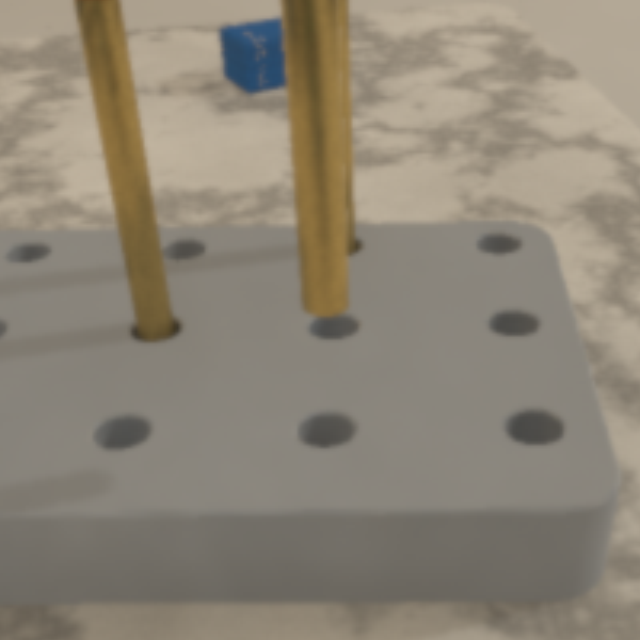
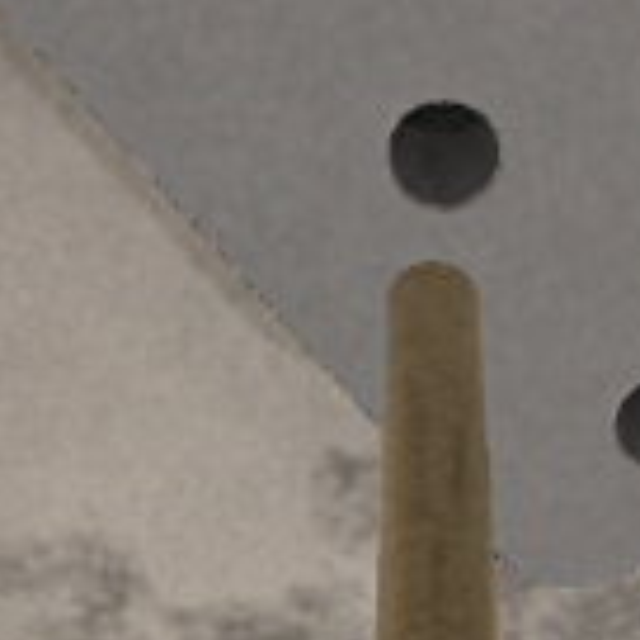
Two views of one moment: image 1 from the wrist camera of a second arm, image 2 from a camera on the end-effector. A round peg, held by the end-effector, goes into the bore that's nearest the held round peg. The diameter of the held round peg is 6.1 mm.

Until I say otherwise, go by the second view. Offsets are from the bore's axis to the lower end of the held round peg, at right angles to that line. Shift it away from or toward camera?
Toward

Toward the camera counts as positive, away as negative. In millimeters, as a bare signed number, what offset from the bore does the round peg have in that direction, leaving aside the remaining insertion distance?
-2.0
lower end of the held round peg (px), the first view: [325, 304]
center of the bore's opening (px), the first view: [325, 428]
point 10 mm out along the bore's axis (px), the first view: [322, 367]
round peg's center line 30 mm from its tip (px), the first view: [312, 49]
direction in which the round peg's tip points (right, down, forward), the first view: [0.03, 0.74, 0.67]
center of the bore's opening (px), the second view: [443, 155]
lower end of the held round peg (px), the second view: [433, 303]
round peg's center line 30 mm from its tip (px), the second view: [436, 569]
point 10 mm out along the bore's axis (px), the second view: [444, 211]
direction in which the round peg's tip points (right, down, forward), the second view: [-0.03, -0.48, 0.88]
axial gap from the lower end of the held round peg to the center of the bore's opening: 20.3 mm
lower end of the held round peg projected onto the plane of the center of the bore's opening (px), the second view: [431, 180]
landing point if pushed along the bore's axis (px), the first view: [332, 436]
